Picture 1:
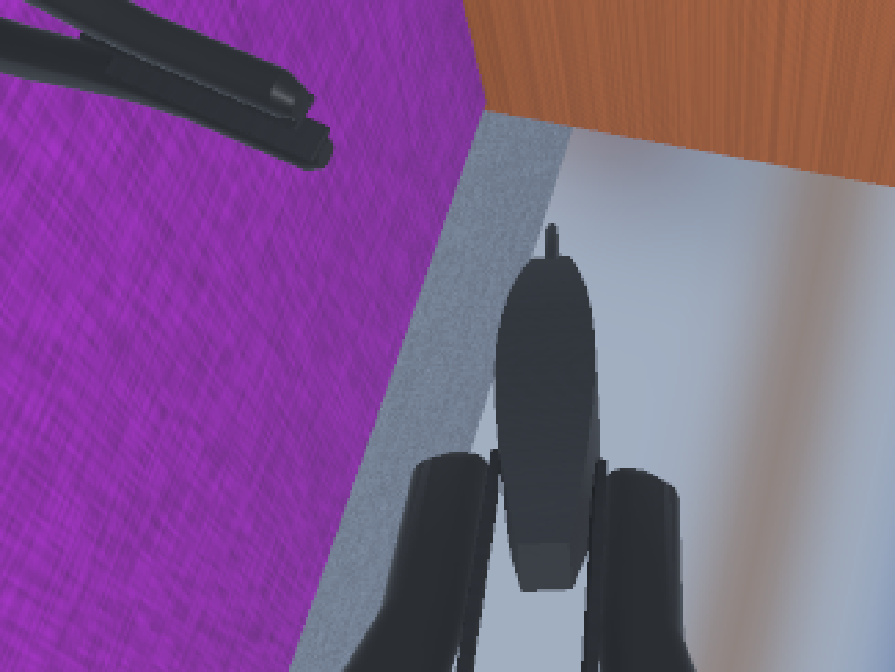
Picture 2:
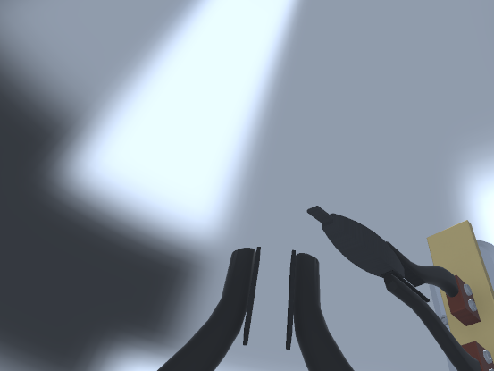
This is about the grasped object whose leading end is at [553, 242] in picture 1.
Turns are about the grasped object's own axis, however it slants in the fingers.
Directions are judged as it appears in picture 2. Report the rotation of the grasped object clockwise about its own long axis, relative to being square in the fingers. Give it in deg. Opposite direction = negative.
9
